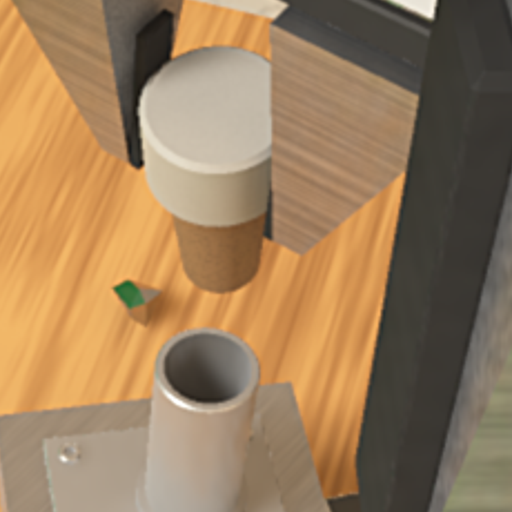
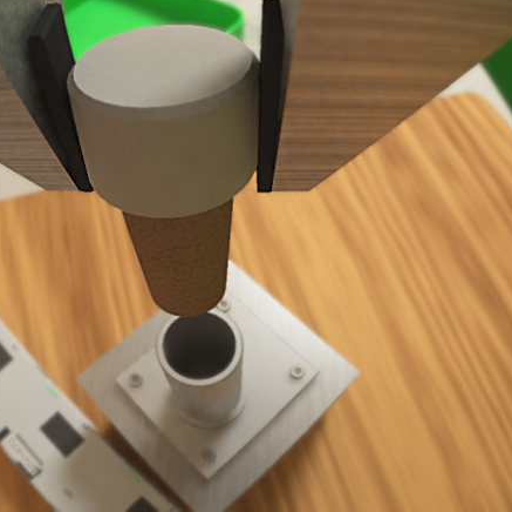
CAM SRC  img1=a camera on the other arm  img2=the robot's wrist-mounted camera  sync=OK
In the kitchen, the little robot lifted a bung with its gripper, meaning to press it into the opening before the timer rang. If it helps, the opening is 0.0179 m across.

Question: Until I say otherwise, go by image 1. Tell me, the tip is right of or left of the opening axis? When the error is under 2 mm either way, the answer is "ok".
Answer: ok
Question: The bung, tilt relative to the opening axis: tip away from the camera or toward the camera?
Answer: away
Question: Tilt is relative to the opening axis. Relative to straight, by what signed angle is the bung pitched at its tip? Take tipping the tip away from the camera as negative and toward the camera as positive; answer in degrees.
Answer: -10.0°
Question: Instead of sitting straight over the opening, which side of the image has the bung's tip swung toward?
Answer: Right
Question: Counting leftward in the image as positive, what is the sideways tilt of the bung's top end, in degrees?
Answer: 4.6°
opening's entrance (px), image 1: (207, 368)
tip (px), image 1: (221, 259)
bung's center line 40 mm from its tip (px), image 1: (217, 124)
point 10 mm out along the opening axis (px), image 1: (211, 337)
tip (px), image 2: (187, 285)
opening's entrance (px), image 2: (199, 344)
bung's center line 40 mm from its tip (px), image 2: (165, 94)
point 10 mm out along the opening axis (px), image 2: (196, 330)
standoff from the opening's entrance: 33 mm
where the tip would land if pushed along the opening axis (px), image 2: (199, 344)
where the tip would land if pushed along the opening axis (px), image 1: (207, 368)
